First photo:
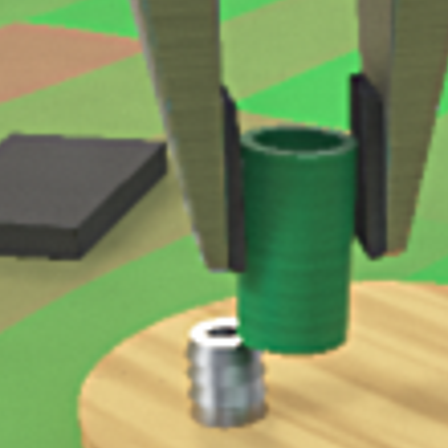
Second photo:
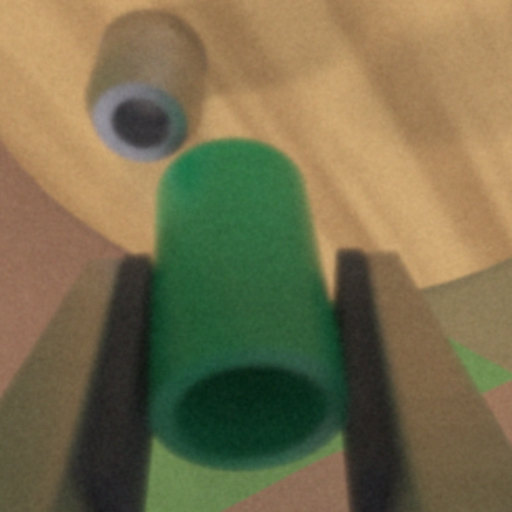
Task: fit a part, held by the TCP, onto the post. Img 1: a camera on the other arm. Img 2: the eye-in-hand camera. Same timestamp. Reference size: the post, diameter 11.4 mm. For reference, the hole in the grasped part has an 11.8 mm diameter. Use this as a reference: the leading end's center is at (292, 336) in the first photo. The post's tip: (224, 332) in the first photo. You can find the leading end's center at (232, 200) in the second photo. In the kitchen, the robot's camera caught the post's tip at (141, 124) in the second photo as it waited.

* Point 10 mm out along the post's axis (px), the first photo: (219, 263)
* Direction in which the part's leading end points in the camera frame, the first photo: [-0.05, 0.88, 0.47]
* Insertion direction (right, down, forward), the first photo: [0.03, 0.86, 0.51]
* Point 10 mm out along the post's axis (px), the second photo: (128, 190)
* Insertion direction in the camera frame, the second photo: [-0.03, -0.71, 0.70]
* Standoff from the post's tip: 1.7 mm
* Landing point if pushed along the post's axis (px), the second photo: (232, 189)
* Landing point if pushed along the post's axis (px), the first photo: (292, 348)
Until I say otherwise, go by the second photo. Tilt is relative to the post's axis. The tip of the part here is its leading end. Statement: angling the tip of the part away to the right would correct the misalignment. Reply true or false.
true
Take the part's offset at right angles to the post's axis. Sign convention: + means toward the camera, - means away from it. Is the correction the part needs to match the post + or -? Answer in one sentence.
The correction is +.
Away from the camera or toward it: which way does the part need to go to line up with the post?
toward
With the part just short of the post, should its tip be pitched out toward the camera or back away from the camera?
Out toward the camera
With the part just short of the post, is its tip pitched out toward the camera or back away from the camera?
Back away from the camera
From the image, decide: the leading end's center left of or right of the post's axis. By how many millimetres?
Right, 9.5 mm
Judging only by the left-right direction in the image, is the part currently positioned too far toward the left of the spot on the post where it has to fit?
No
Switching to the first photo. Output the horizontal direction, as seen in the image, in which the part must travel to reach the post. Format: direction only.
left
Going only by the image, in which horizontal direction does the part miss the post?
Rightward
